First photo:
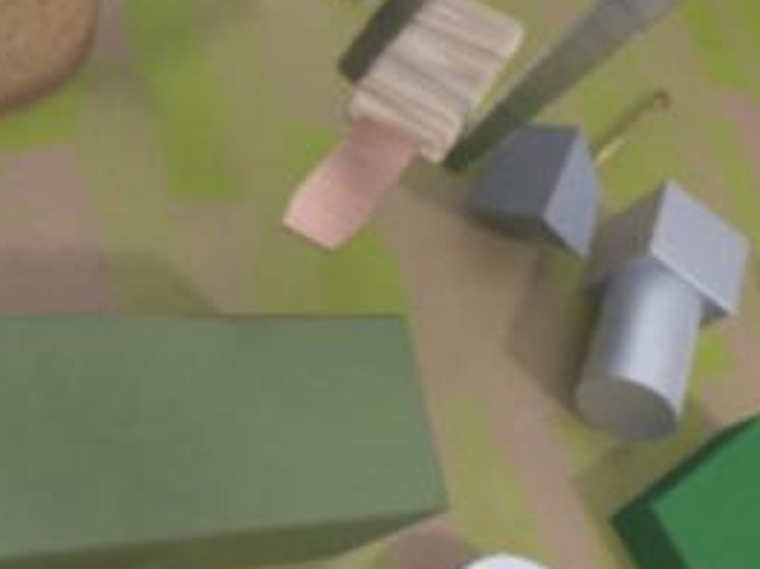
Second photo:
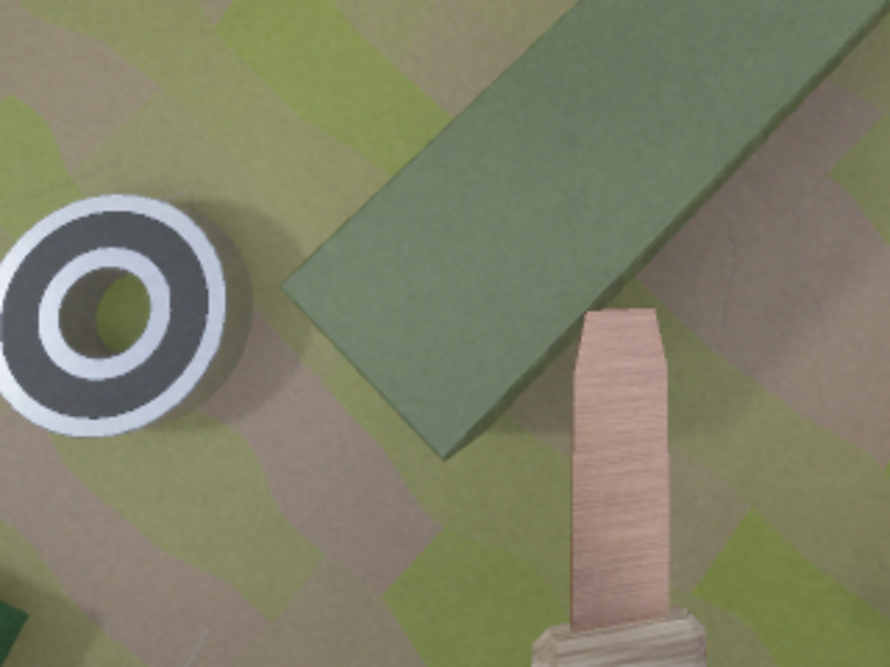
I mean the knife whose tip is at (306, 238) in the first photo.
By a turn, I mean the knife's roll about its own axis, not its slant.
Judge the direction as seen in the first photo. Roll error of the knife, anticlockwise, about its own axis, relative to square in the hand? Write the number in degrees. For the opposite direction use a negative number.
19
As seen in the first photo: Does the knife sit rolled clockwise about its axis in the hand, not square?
no
